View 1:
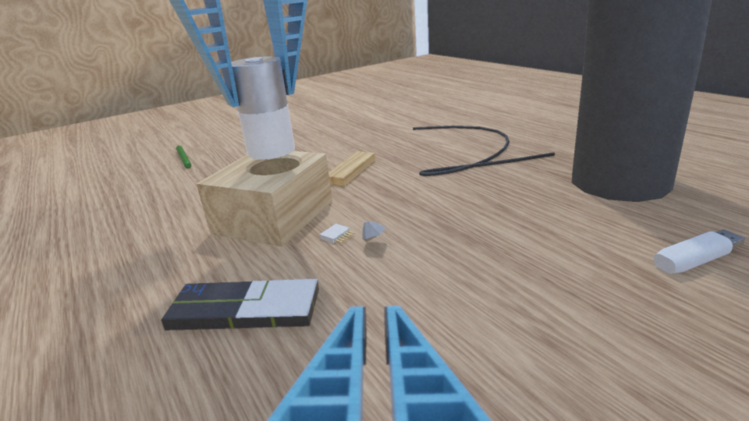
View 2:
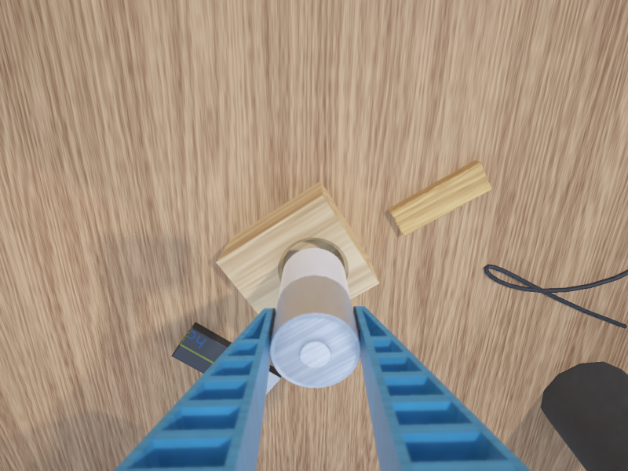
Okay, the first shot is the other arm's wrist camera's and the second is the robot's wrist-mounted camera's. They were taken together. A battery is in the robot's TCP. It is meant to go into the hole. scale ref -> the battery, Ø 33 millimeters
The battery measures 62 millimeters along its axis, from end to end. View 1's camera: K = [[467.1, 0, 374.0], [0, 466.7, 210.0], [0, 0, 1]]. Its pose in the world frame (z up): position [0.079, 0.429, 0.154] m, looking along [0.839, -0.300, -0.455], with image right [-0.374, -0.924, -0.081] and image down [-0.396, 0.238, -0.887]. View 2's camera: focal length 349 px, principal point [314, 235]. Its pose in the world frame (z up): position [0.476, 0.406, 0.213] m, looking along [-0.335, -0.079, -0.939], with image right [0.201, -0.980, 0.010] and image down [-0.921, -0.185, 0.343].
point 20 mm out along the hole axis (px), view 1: [269, 137]
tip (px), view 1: [271, 151]
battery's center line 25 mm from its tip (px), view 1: [264, 116]
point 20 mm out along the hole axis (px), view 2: [313, 288]
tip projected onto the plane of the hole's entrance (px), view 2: [313, 268]
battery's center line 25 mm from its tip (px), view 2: [314, 301]
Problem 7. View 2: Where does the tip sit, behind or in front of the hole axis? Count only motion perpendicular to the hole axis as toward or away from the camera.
in front
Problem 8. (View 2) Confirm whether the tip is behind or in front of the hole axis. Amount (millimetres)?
1 mm in front
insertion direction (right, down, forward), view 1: [0.08, 0.89, 0.45]
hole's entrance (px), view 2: [313, 270]
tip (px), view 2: [313, 276]
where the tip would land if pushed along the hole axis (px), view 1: [273, 163]
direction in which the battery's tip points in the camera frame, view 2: [-0.01, -0.34, 0.94]
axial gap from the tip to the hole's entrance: 9 mm
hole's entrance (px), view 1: [274, 164]
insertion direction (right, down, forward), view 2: [-0.01, -0.34, 0.94]
